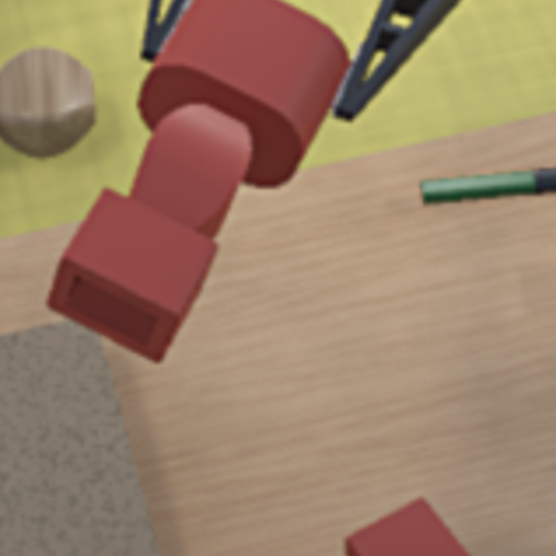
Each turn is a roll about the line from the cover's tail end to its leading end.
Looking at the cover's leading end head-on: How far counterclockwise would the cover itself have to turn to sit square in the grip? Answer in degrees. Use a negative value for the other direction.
10.3

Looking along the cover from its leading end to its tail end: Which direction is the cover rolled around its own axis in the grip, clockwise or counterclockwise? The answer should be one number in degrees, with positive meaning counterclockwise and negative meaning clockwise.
-10.3
